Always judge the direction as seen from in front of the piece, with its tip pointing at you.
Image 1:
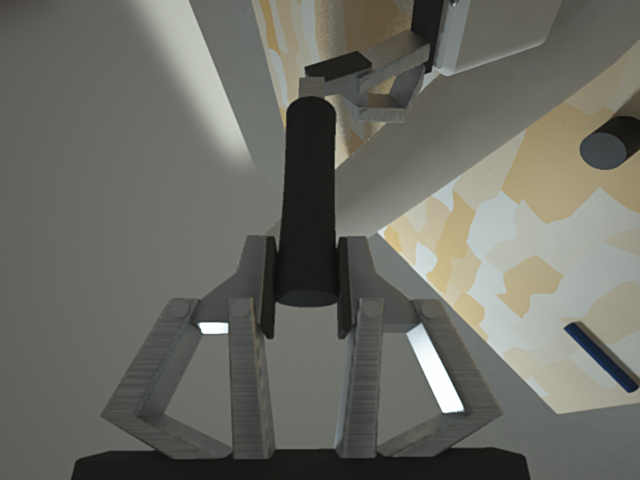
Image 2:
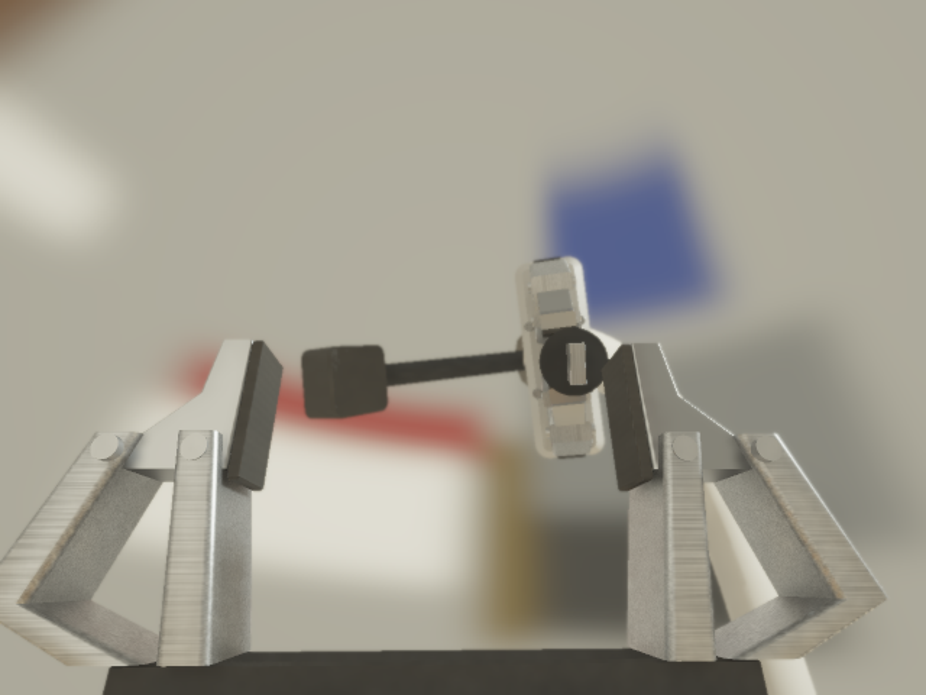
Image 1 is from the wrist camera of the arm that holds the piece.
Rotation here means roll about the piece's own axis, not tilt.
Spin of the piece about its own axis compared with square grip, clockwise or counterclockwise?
Clockwise
